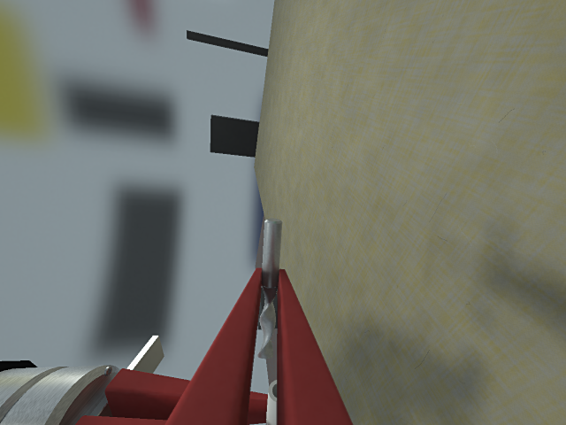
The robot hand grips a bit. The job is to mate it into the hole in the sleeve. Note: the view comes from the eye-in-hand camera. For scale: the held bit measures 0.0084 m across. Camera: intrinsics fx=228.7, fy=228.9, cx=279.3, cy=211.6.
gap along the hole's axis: 18.7 mm

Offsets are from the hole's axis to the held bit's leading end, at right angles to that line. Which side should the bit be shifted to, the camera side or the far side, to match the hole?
The camera side, 2.5 mm.
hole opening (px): x=280, y=390
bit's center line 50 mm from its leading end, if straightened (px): x=271, y=268
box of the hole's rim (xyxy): [272, 382, 288, 398]

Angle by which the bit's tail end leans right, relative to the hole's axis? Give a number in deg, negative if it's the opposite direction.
-0.3
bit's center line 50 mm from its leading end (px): x=270, y=266
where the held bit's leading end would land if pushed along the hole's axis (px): x=263, y=384
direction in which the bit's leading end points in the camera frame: [-0.06, 0.98, 0.17]

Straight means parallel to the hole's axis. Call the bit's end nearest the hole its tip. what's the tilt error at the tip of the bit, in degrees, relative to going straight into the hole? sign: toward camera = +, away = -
+2.9°
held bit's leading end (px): x=265, y=355
